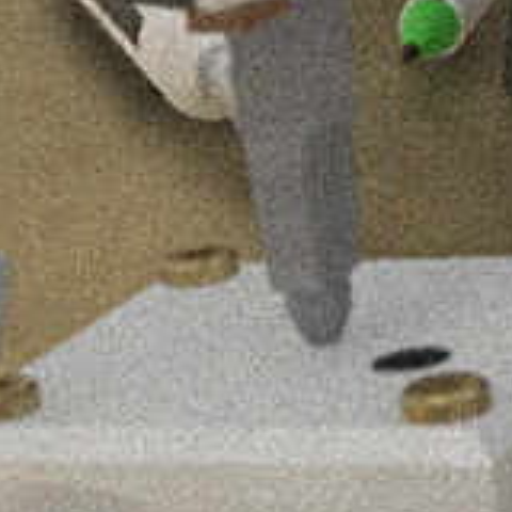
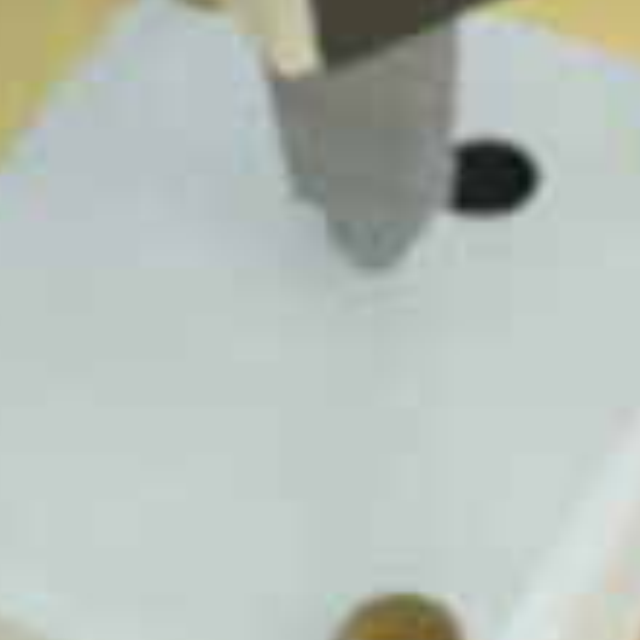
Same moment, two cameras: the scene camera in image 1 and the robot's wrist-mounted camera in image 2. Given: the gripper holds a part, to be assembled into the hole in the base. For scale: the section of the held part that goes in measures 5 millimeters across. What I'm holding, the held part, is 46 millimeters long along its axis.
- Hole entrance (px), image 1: [411, 359]
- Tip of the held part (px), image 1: [323, 341]
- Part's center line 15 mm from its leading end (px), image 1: [300, 146]
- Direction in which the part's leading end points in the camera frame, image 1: [0.13, 0.92, 0.37]
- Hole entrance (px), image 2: [484, 177]
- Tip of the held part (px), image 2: [376, 256]
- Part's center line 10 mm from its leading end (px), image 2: [365, 125]
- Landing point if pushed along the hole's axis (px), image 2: [377, 265]
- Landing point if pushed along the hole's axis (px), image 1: [325, 351]

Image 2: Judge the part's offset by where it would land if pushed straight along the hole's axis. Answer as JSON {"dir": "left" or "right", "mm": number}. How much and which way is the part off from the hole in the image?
{"dir": "left", "mm": 6.0}

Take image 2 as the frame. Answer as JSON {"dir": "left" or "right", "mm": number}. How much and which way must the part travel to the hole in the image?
{"dir": "right", "mm": 6.0}

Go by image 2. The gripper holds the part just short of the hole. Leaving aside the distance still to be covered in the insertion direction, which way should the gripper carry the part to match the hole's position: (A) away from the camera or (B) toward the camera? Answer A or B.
A

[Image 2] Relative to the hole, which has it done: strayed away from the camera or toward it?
toward

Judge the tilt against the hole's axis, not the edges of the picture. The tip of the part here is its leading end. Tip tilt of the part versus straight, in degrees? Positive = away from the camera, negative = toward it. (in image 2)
-2°

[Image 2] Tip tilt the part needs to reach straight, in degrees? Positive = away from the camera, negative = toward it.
+2°

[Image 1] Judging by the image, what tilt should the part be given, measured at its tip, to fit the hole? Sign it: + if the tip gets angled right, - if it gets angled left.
2°

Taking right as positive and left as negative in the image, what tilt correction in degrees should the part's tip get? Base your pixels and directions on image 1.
2°
